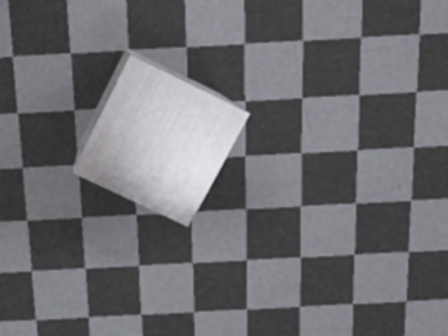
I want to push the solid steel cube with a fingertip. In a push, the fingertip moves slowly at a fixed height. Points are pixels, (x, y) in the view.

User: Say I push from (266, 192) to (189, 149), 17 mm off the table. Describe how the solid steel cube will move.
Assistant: It slides along with almost no turn.

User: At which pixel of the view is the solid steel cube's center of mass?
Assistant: (154, 128)

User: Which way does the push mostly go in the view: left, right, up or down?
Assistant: left
